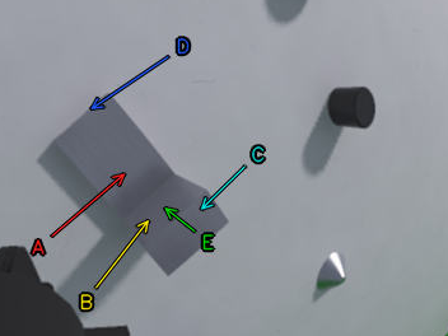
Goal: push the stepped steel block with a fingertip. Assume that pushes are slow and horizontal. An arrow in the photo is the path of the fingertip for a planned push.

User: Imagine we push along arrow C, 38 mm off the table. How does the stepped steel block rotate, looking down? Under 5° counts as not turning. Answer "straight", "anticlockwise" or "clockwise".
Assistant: clockwise
